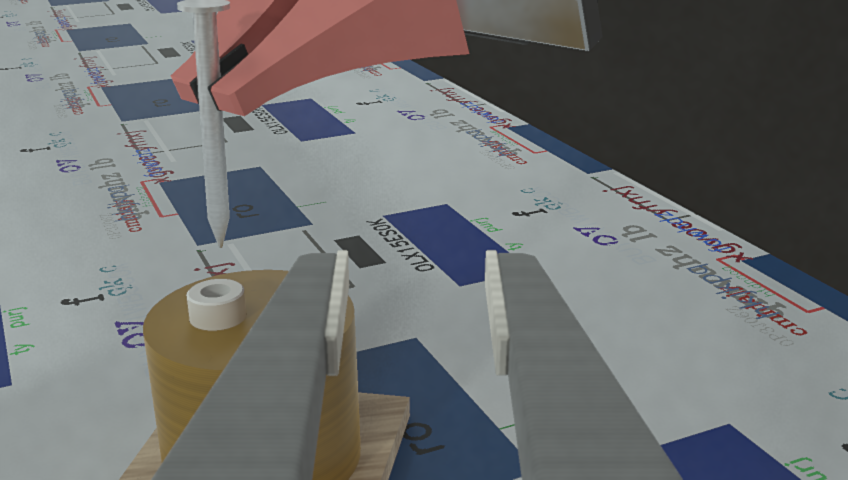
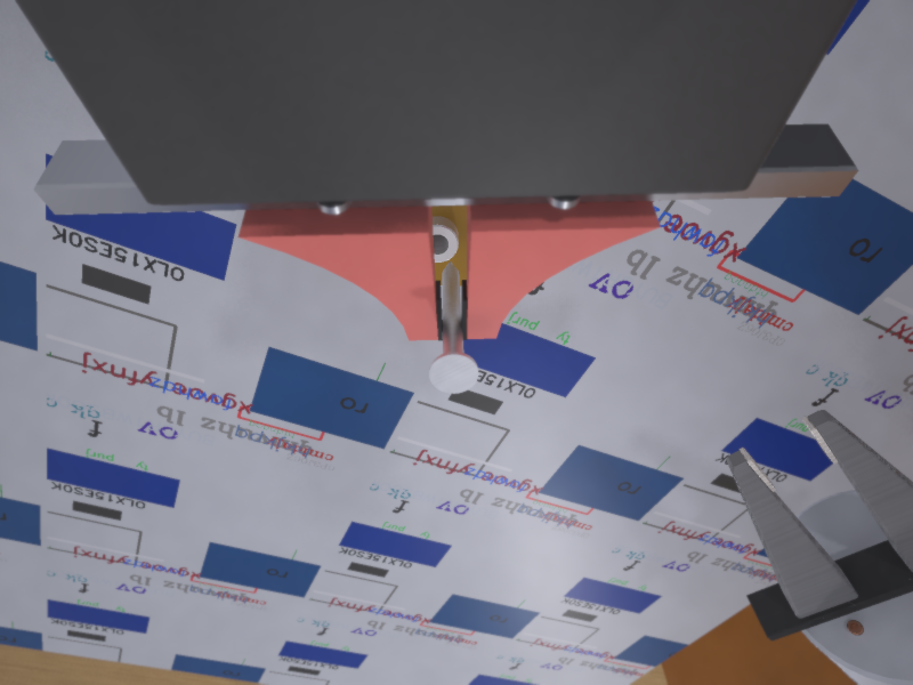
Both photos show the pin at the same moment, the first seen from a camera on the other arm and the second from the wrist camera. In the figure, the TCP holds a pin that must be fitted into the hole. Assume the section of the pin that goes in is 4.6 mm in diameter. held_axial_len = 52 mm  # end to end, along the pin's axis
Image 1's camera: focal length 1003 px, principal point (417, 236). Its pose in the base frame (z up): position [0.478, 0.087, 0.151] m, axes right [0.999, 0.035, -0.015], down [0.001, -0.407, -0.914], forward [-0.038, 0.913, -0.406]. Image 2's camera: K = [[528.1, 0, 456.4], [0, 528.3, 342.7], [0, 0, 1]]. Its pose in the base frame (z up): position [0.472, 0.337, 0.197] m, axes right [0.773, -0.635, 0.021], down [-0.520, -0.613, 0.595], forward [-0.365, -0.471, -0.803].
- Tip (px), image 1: (220, 247)
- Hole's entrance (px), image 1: (215, 290)
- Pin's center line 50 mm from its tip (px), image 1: (204, 12)
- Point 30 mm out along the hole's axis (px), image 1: (201, 163)
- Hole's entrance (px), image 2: (437, 244)
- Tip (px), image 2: (450, 262)
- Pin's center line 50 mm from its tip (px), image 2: (453, 368)
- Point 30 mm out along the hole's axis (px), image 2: (436, 296)
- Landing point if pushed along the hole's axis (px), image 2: (449, 244)
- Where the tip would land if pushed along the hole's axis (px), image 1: (225, 295)
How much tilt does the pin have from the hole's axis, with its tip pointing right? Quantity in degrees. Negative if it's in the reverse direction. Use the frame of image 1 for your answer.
-2
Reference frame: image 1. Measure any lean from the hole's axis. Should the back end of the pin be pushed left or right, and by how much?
Left, 2°
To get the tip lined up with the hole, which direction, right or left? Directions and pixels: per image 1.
Left
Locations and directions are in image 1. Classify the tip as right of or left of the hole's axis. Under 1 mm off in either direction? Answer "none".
Right
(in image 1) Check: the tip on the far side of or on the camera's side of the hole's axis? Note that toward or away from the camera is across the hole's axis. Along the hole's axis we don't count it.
Camera's side
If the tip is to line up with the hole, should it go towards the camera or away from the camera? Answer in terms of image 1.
Away
